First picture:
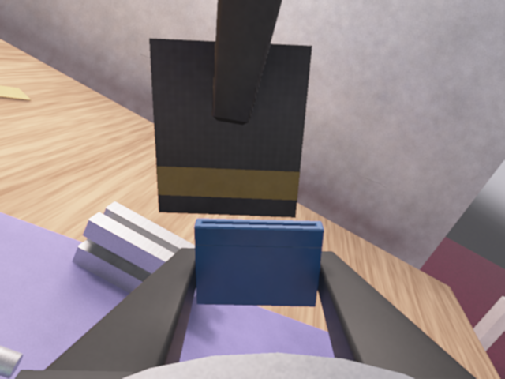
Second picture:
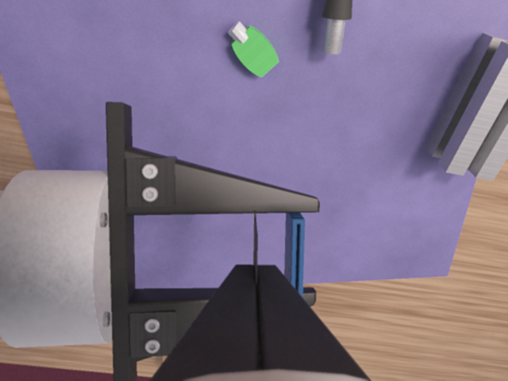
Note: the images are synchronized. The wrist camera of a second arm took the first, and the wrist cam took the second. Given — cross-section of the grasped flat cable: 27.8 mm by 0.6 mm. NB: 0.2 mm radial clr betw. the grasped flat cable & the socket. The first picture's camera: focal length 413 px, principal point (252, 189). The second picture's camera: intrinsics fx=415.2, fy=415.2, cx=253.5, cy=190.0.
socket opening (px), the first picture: (259, 223)
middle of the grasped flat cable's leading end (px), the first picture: (227, 214)
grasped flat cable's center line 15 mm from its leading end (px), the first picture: (228, 143)
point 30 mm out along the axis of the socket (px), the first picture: (263, 103)
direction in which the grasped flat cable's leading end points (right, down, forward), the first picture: [-0.04, 0.91, 0.41]
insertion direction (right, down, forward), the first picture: [-0.03, 0.91, 0.41]
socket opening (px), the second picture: (297, 262)
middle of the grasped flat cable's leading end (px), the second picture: (254, 251)
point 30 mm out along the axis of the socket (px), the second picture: (309, 294)
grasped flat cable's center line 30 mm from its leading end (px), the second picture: (256, 285)
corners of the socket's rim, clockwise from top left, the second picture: (297, 224), (300, 224), (297, 300), (294, 300)
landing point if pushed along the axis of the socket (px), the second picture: (253, 243)
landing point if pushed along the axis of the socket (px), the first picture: (227, 258)
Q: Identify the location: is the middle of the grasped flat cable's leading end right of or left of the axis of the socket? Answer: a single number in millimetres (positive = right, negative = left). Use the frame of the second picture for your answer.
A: -13.5
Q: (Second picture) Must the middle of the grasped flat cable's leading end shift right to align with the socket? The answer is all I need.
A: yes
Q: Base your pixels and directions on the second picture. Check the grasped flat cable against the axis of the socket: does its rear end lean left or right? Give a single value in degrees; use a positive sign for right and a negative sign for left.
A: -0.2
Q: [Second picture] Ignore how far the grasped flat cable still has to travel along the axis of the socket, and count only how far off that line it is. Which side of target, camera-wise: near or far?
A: Near.
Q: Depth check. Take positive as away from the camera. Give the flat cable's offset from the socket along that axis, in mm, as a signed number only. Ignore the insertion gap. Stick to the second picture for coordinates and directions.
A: -10.8
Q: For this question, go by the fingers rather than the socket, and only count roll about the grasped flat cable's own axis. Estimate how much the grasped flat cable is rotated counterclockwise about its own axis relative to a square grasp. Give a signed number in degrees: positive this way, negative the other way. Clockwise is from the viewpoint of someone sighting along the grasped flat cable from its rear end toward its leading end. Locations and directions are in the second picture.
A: 0.0
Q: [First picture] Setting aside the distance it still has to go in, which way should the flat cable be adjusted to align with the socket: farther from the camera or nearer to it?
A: Farther
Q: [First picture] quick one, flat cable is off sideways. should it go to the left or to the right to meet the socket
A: to the right
